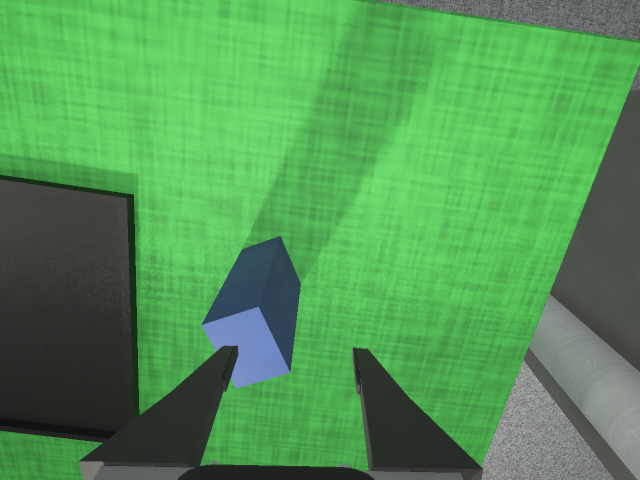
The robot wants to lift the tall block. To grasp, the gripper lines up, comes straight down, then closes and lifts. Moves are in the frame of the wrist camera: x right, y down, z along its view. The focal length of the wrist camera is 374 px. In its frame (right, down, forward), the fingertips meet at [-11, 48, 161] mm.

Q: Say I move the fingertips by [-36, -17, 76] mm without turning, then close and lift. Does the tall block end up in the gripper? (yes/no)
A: no

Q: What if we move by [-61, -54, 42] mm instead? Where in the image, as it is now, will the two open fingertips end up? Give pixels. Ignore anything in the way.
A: [142, 226] and [232, 228]

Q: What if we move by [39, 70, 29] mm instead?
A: [326, 470] and [423, 471]
